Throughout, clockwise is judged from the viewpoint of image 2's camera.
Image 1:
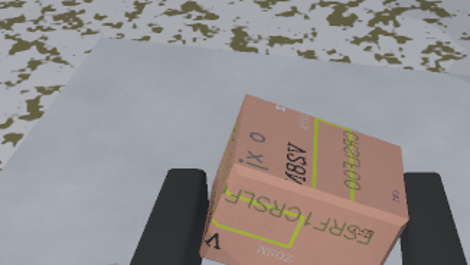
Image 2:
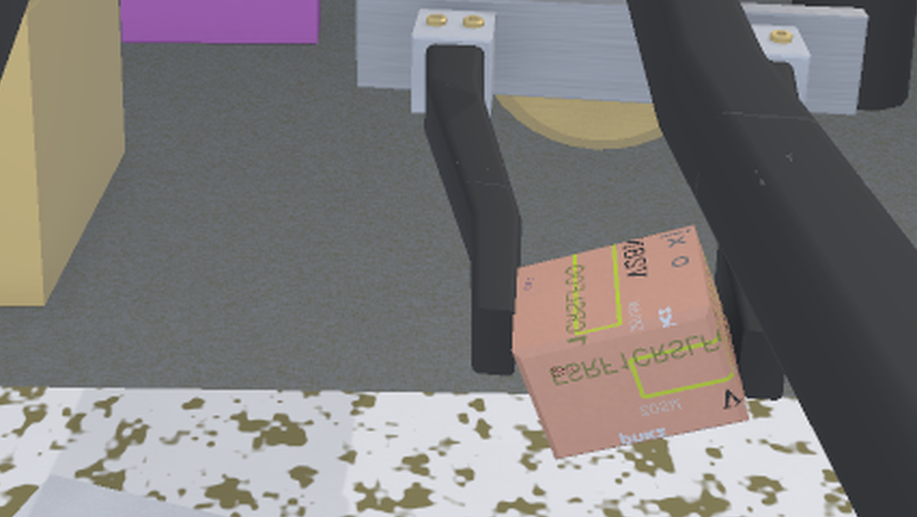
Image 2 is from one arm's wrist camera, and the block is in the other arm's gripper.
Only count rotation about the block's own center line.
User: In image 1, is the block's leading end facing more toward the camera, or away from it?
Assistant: away

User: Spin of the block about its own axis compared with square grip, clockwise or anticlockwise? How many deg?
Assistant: anticlockwise, 21 degrees

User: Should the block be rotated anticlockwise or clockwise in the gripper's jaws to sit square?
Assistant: clockwise
